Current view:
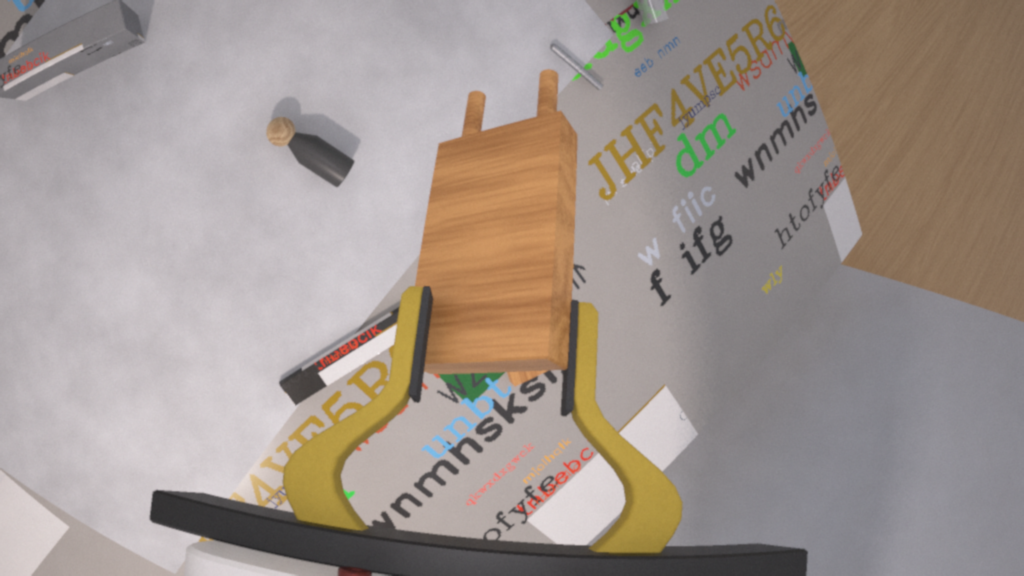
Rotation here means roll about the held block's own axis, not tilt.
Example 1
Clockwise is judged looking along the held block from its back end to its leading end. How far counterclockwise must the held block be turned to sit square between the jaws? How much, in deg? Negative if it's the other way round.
-31
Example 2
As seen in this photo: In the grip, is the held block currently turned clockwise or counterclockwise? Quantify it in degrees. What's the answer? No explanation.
31° counterclockwise
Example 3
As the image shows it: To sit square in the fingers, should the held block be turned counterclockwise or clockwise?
Clockwise
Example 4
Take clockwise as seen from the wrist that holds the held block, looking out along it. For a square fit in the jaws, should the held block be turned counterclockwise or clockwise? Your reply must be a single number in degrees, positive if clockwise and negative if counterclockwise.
31
